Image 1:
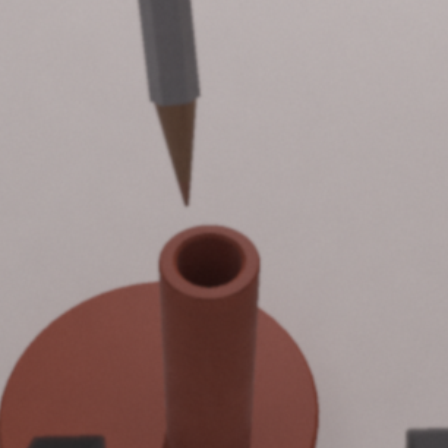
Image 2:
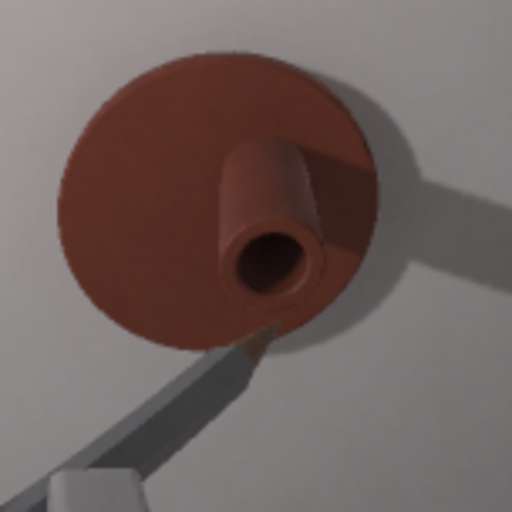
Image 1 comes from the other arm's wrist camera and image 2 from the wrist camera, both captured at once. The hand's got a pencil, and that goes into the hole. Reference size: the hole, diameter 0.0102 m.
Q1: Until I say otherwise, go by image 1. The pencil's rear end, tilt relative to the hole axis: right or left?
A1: left

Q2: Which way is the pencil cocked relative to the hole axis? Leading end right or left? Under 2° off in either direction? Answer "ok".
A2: right

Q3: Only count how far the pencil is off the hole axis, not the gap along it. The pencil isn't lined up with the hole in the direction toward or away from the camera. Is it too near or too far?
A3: Too near

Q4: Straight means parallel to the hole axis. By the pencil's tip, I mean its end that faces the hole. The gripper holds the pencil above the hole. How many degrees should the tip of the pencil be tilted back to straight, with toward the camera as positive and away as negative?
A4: -24°

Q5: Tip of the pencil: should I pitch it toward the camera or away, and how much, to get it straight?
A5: Away, 24°
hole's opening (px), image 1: (209, 259)
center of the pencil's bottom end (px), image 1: (186, 205)
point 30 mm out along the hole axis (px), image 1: (209, 108)
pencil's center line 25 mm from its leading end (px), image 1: (168, 33)
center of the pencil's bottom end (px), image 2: (278, 323)
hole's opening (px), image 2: (272, 265)
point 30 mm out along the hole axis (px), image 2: (279, 351)
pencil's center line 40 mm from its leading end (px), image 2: (132, 450)
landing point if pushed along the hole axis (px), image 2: (275, 287)
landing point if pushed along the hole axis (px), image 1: (188, 268)

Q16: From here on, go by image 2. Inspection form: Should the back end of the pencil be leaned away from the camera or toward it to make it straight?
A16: The back end should be leaned 4° away from the camera.

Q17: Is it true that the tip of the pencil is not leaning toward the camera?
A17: Yes
